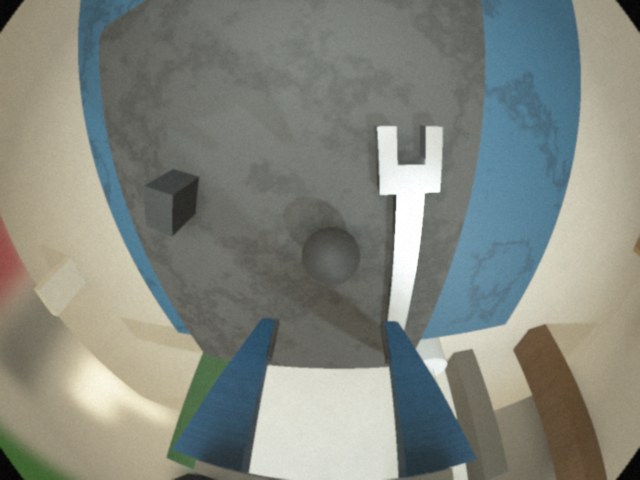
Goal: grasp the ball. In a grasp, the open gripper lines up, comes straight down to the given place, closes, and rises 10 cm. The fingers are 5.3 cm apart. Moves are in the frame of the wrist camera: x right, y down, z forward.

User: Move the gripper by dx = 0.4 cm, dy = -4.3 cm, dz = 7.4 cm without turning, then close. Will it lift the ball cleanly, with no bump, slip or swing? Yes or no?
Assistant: No

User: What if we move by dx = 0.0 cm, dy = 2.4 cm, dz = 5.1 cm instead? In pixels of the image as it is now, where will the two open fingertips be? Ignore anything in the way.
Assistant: (291, 328) and (362, 330)

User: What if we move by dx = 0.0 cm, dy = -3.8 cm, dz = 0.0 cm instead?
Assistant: (277, 249) and (382, 251)

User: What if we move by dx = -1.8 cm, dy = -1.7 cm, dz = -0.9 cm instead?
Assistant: (239, 291) and (349, 296)

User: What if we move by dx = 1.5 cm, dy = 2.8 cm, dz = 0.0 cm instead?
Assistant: (307, 367) and (401, 366)

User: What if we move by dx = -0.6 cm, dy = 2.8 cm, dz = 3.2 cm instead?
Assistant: (280, 343) and (358, 346)

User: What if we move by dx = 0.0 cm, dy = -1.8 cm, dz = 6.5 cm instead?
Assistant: (292, 271) and (360, 272)

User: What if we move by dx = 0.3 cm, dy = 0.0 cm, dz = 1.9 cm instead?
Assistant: (289, 310) and (377, 312)

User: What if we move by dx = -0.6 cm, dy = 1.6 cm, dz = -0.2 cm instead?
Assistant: (269, 349) and (369, 353)
